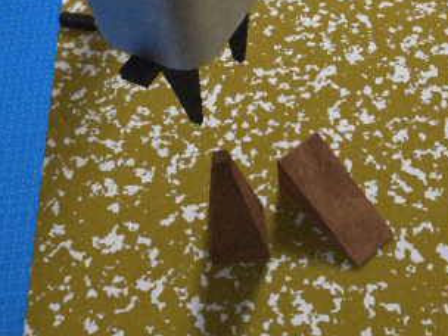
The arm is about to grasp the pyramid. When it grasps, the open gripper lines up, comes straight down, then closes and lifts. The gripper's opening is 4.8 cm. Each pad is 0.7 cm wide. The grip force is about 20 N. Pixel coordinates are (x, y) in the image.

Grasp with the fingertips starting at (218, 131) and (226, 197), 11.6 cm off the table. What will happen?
It's held firmly, and lifts cleanly.
